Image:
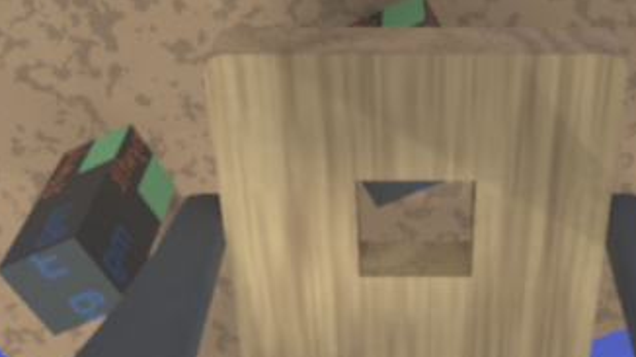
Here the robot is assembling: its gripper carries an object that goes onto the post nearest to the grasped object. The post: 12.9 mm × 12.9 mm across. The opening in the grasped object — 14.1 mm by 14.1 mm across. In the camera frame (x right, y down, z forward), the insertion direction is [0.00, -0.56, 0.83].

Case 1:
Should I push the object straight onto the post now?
Not yet. Roll the object 25° counterclockwise, as seen from its back end. Move the object 2.0 mm left and 5.4 mm toward the camera. Then guide it straight on.
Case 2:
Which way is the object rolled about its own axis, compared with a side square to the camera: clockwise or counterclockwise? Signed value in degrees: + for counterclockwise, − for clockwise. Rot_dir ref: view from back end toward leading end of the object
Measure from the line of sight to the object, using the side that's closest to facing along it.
0
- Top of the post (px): [400, 151]
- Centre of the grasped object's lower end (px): [415, 195]
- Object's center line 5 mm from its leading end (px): [415, 218]
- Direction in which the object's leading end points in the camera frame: [0.00, -0.56, 0.83]
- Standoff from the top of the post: 1.9 mm
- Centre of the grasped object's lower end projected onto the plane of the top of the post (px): [415, 187]
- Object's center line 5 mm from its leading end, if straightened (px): [415, 218]
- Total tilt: 0°
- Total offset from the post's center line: 5.7 mm
